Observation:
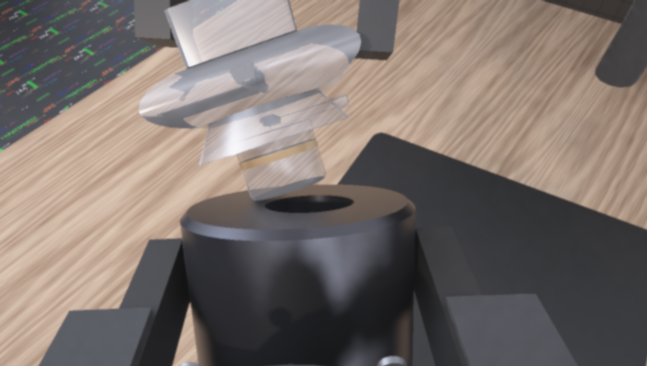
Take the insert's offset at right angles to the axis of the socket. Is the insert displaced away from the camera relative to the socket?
Yes
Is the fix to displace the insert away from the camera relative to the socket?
No
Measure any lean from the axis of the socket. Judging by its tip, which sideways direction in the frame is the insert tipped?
Right
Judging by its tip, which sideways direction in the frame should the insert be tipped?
Left
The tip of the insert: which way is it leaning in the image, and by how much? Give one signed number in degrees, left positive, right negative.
-14.1°
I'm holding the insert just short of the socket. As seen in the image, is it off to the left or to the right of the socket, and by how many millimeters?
To the left, 5.6 mm
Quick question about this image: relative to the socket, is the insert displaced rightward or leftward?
It's displaced leftward.
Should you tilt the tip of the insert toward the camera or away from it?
away
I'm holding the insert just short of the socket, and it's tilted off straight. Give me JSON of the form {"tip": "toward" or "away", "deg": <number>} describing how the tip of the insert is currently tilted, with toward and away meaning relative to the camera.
{"tip": "toward", "deg": 1.9}
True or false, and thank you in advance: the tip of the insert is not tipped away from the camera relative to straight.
True
